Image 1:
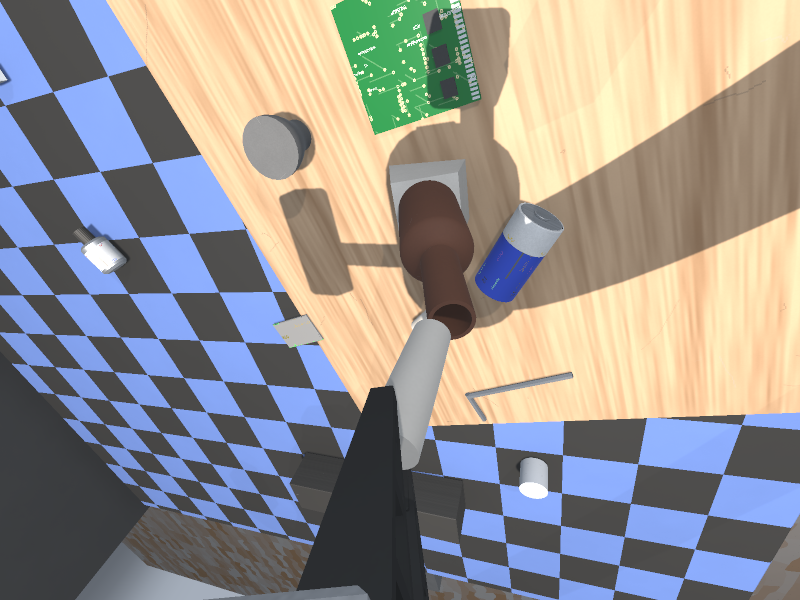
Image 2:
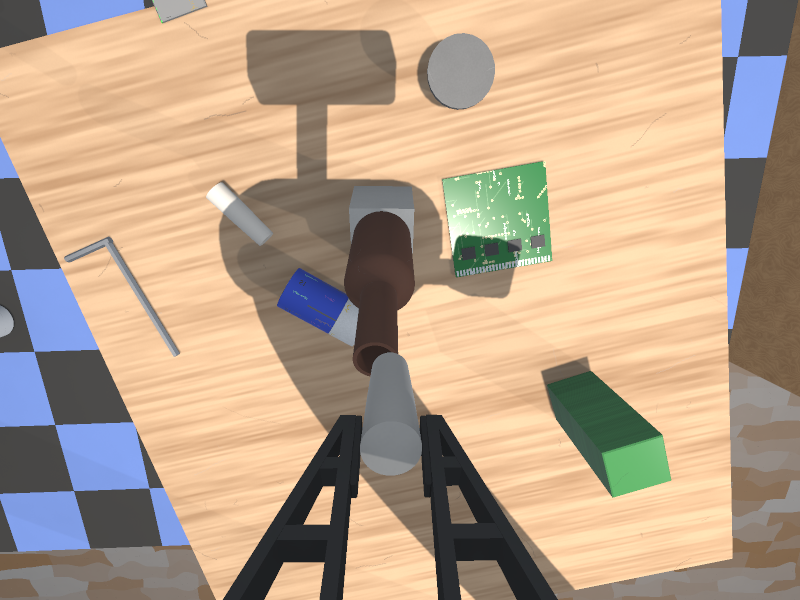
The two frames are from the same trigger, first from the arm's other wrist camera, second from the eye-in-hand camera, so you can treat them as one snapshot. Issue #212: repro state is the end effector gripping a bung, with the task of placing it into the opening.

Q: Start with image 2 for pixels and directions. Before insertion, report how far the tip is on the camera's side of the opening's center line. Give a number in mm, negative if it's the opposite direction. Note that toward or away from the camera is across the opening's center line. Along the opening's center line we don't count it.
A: 6.8

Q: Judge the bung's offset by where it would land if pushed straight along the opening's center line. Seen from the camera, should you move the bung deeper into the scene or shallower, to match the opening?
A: Deeper

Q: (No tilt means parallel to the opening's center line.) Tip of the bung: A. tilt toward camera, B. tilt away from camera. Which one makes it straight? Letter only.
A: A

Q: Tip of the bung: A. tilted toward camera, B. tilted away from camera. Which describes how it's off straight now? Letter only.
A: B

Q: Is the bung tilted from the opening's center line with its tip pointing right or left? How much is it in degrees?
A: 0°

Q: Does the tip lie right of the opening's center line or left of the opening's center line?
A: right
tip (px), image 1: [431, 334]
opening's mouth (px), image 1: [451, 320]
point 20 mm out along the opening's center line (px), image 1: [461, 364]
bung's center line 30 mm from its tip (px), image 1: [400, 418]
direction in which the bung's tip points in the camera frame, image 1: [0.29, -0.55, 0.78]
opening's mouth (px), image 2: [375, 360]
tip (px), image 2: [390, 369]
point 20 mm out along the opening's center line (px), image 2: [373, 406]
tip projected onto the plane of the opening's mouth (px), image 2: [390, 344]
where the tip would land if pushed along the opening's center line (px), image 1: [428, 310]

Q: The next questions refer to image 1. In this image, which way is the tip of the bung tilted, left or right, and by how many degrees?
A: Right, 18 degrees

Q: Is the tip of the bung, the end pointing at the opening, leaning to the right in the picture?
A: Yes
